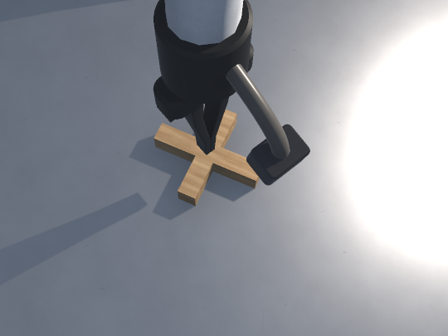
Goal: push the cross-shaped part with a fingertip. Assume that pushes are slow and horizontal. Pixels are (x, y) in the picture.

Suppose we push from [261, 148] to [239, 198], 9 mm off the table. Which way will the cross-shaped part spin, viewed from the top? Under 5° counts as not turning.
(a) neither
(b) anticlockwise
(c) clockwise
c
